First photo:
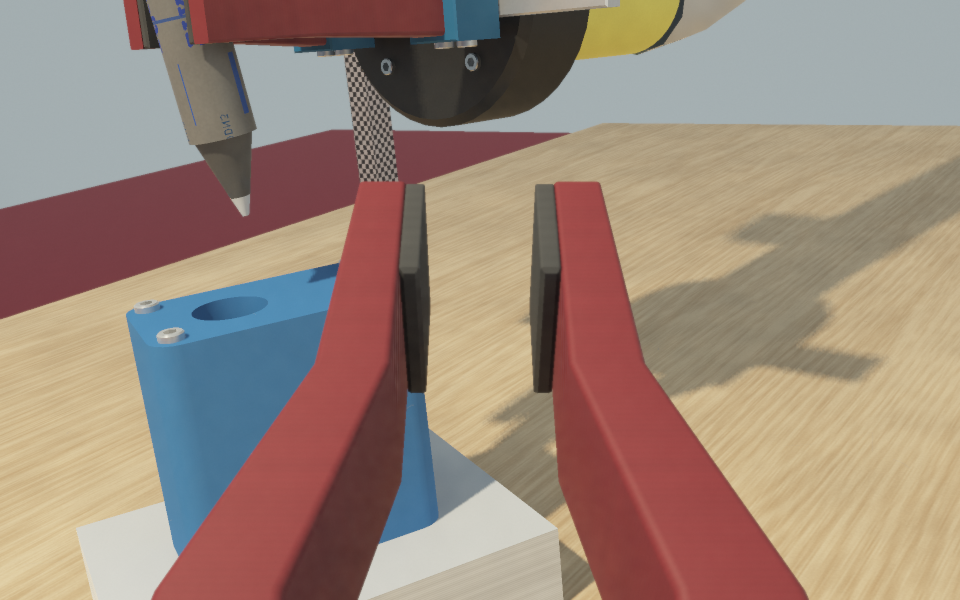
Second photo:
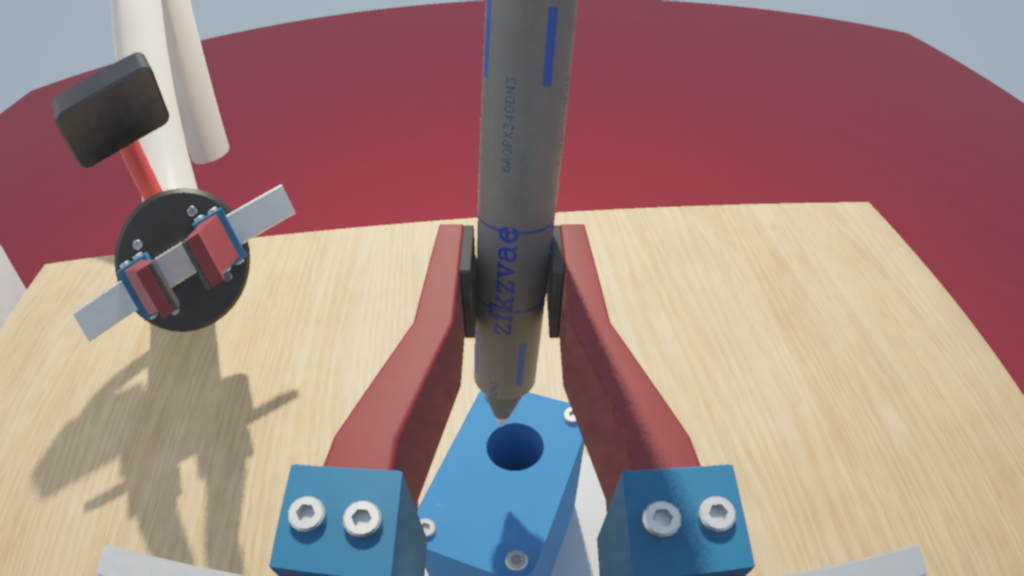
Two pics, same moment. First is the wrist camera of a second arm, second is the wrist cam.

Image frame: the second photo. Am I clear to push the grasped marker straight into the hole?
Not yet. Tilt the grasped marker's tail end 5 degrees left and 5 degrees closer to the camera, pivoting on its lower end. Move the grasped marker 3.8 mm right and 6.4 mm farther from the camera. Then push it straight in.
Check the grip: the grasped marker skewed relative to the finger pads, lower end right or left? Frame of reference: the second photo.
Left
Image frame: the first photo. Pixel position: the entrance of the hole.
[230, 308]
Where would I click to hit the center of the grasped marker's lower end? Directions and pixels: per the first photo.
[245, 215]
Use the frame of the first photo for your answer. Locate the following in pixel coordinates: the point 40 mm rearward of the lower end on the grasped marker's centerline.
[198, 49]
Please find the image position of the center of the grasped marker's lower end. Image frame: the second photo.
[501, 424]
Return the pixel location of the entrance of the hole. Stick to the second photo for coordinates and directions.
[515, 446]
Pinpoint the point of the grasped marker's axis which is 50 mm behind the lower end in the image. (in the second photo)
[511, 281]
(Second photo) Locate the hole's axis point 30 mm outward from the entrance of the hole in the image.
[513, 389]
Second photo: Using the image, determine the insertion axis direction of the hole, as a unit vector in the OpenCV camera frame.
[0.02, 0.75, 0.66]
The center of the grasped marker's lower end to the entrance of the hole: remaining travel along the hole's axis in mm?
22.2 mm
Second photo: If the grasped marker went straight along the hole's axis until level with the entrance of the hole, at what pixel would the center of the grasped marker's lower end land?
[503, 463]
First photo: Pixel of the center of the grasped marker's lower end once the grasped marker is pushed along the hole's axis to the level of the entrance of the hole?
[260, 302]
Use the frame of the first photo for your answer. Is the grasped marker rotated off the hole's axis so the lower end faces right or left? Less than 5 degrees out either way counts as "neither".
Right
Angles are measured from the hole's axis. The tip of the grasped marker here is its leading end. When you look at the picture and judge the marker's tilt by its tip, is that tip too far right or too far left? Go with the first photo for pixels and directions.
The tip is too far right.
